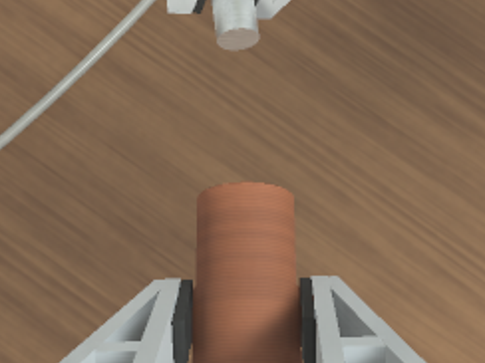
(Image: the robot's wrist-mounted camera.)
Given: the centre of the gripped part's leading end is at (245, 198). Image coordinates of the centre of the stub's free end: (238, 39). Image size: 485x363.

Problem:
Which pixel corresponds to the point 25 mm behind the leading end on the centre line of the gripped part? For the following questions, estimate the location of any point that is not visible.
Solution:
(246, 339)
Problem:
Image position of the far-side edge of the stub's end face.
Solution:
(239, 49)
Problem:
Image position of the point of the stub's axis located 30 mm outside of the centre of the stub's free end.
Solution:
(258, 189)
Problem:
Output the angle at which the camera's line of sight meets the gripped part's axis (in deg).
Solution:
71°
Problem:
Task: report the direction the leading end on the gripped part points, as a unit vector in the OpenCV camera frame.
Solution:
[-0.02, -0.94, 0.35]
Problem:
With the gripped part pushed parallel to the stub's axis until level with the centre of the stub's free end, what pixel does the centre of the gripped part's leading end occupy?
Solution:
(225, 47)
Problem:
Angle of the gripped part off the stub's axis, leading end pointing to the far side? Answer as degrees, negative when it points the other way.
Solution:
-1
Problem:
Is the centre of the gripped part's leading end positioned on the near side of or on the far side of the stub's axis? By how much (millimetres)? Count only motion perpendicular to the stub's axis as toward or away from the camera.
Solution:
far side, 2.5 mm
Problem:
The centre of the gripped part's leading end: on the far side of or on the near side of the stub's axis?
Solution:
far side
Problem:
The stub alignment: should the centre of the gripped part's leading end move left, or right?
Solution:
right
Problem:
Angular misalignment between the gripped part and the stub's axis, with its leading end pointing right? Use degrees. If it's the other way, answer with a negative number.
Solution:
7
